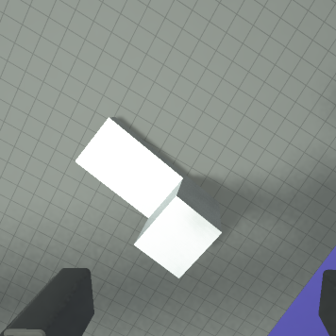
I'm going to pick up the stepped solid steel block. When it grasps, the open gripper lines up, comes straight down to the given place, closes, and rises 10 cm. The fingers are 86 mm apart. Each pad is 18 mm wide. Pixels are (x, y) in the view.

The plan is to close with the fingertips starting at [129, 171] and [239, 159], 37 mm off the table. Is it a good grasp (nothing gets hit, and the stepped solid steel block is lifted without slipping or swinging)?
No
